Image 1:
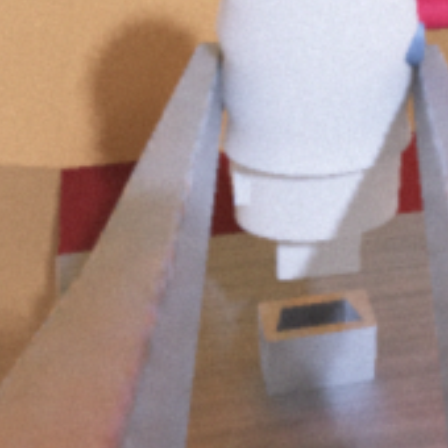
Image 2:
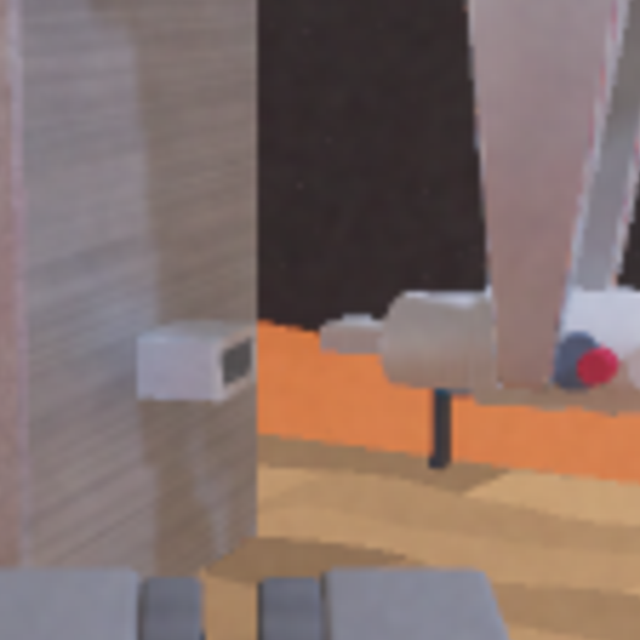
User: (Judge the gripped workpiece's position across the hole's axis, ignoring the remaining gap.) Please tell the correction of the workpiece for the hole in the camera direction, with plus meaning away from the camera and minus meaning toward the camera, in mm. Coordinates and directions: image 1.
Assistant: +4 mm
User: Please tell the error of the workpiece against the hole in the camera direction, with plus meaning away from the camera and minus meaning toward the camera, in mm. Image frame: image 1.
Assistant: -4 mm
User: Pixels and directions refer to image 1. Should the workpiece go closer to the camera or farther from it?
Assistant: Farther
